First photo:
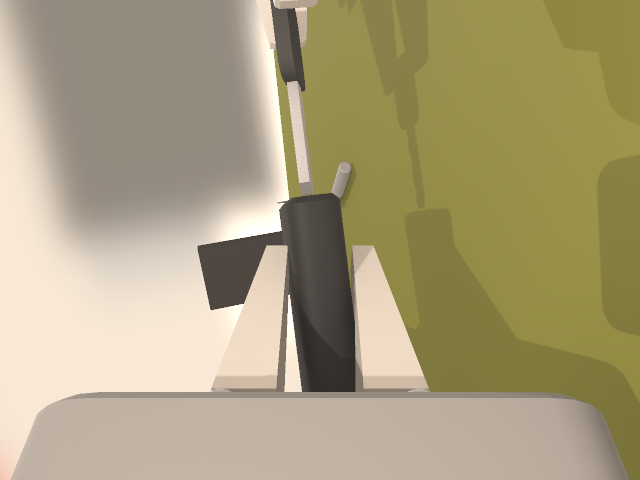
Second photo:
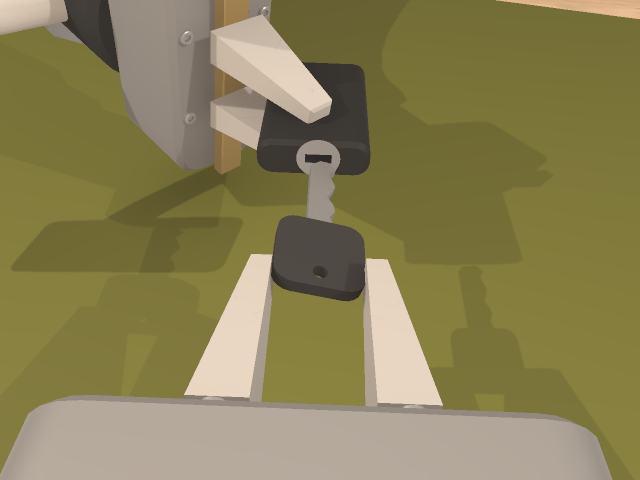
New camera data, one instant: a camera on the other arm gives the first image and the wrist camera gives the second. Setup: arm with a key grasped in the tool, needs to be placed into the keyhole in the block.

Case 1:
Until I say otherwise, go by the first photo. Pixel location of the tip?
[307, 194]
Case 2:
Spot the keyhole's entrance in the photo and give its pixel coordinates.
[303, 199]
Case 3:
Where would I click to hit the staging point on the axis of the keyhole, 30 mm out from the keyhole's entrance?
[289, 85]
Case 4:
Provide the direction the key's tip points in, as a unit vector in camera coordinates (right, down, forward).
[0.12, 0.99, 0.03]
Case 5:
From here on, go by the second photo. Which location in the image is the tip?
[323, 165]
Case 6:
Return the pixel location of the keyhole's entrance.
[318, 158]
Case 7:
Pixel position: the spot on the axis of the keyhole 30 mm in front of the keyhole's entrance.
[315, 220]
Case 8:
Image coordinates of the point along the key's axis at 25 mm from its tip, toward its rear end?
[321, 216]
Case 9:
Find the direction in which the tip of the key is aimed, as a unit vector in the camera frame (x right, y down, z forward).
[0.03, -0.69, 0.72]
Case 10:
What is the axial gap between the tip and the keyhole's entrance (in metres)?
0.0014
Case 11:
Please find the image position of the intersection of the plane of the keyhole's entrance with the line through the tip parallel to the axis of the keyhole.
[323, 162]
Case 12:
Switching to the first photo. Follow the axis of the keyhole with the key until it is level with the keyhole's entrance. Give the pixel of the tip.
[308, 199]
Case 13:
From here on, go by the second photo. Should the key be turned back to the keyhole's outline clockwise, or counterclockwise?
counterclockwise
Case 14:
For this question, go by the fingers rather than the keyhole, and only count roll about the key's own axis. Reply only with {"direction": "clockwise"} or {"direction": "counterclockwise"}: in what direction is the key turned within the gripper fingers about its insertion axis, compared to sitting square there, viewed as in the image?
{"direction": "clockwise"}
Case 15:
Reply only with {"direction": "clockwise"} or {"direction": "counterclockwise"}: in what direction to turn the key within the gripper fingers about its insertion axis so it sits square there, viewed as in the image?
{"direction": "counterclockwise"}
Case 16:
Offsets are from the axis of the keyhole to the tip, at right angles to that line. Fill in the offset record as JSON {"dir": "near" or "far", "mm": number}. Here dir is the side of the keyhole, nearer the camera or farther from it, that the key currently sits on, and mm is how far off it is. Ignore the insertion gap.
{"dir": "far", "mm": 1.5}
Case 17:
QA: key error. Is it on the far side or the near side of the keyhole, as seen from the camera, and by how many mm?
Far side, 1.5 mm
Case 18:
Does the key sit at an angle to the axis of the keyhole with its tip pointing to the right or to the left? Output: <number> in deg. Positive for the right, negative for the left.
0
